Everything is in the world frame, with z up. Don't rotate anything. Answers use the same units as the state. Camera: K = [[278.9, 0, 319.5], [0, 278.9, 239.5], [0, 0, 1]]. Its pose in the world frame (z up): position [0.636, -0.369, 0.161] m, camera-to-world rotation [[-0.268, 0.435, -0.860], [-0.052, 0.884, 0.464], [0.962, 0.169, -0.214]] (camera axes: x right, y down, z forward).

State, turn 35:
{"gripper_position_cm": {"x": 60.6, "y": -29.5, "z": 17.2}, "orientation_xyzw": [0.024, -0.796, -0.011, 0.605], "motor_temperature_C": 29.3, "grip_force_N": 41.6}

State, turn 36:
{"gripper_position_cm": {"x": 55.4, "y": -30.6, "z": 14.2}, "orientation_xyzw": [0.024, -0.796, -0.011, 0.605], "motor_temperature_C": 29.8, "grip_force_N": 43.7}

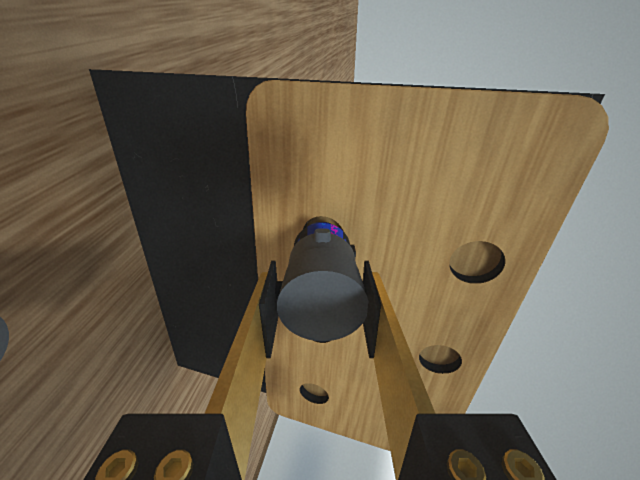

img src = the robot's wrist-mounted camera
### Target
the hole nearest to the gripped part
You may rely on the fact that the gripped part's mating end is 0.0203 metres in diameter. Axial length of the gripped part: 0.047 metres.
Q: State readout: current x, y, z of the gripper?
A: {"x": 55.4, "y": -30.6, "z": 14.2}

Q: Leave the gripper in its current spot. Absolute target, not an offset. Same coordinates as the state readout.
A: {"x": 55.4, "y": -30.6, "z": 14.2}

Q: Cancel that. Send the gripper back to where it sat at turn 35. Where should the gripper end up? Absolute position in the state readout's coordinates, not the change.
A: {"x": 60.6, "y": -29.5, "z": 17.2}
